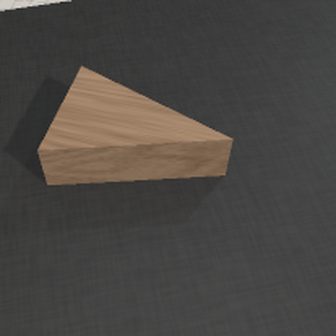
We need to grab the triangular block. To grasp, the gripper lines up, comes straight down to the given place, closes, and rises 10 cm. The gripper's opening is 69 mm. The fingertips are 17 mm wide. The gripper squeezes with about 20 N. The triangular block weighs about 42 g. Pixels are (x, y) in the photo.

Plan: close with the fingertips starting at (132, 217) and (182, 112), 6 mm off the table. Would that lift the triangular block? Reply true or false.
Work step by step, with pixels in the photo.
Way in: clear.
The fingers overlap it by 22 mm from their tips.
Width at the pads: 27 mm
Once gripped, the pads press on it about 20° from head-on.
Weight: about 42 g
Center of mass: (116, 134), 24 mm horizontally from the middle of where it's gripped
The pads can hold that.
Answer: true
